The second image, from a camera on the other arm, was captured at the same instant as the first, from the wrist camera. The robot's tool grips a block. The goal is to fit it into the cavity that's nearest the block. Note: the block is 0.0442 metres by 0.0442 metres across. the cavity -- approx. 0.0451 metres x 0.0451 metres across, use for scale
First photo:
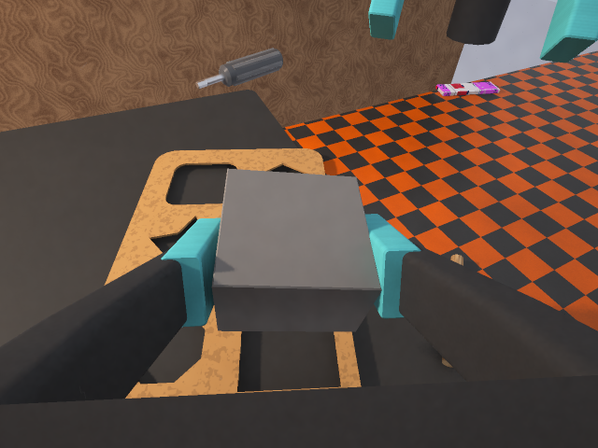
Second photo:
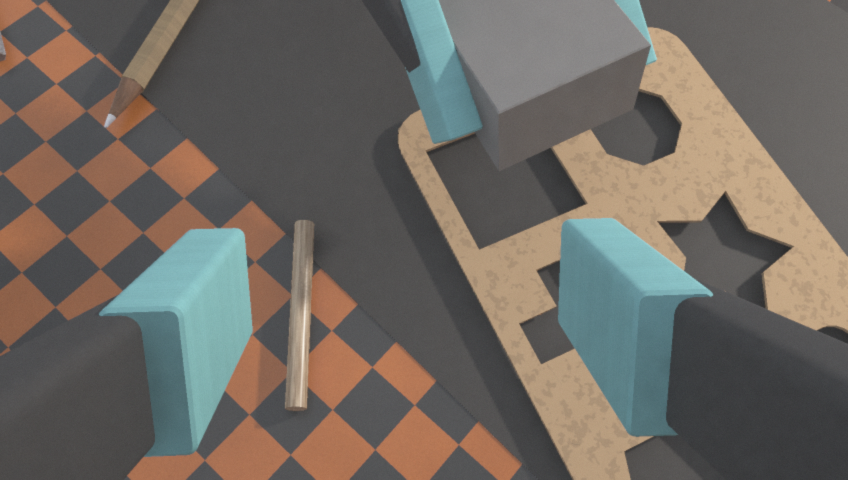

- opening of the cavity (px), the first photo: (288, 339)
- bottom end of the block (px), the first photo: (286, 272)
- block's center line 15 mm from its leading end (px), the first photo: (291, 248)
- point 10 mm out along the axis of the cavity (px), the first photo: (287, 329)
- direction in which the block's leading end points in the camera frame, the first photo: [-0.13, 0.64, 0.76]
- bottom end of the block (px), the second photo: (529, 87)
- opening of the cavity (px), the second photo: (505, 176)
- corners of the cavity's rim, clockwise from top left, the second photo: (425, 150), (529, 110), (587, 203), (479, 249)
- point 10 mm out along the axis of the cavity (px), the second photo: (509, 162)
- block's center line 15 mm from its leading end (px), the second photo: (531, 54)
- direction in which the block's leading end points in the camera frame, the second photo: [0.10, 0.43, 0.90]
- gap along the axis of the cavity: 54.6 mm
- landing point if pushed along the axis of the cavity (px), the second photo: (505, 176)
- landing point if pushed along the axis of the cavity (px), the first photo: (288, 339)

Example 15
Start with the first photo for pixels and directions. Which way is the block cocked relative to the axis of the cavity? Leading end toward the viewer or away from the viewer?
away

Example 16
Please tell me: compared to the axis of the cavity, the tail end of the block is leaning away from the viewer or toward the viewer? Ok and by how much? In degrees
toward, 4°
